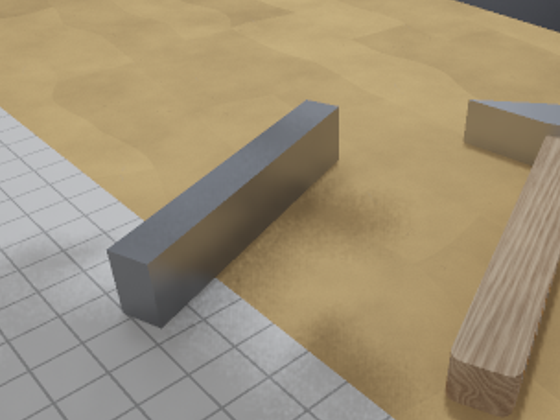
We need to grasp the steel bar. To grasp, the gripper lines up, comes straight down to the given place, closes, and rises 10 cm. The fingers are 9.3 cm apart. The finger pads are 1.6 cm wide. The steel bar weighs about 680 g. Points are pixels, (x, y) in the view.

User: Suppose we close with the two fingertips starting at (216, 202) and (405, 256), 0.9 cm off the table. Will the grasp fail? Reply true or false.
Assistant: false
